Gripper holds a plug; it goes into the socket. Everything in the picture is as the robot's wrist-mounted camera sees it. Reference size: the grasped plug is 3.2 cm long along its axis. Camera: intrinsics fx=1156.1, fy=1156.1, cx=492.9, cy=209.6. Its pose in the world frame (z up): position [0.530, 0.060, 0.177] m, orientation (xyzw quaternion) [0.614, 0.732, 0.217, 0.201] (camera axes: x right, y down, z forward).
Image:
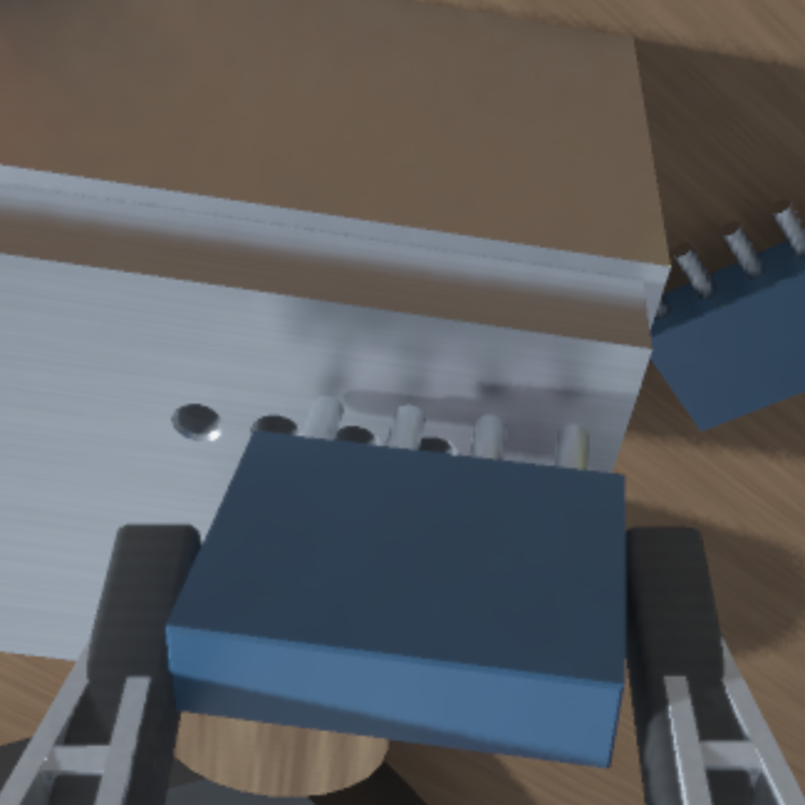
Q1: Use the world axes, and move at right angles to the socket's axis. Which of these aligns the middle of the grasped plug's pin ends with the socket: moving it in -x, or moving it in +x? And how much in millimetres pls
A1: +x, 8 mm
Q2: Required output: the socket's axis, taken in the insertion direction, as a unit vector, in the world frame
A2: [0.00, 0.00, -1.00]
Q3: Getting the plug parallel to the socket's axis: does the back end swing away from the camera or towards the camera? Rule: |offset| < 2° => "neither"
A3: Away
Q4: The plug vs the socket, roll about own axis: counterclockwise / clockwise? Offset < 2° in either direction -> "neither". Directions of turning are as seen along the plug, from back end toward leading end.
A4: Counterclockwise
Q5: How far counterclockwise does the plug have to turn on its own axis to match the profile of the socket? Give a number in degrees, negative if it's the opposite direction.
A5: -6
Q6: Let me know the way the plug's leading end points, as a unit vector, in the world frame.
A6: [0.10, 0.09, -0.99]
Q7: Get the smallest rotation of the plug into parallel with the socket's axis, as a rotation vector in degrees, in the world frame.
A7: [-5, 6, 0]
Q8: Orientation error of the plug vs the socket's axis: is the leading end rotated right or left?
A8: Right
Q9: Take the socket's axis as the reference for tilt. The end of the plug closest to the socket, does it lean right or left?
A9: It leans right.
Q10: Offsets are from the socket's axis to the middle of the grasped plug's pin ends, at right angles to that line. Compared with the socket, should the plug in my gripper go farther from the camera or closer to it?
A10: It should go farther from the camera.
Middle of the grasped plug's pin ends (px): (450,423)
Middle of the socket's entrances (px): (316,439)
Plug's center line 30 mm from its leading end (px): (395,676)
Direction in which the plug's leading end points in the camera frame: [0.10, -0.46, 0.88]
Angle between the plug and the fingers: 14°
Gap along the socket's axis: 3 mm
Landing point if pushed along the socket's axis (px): (451,404)
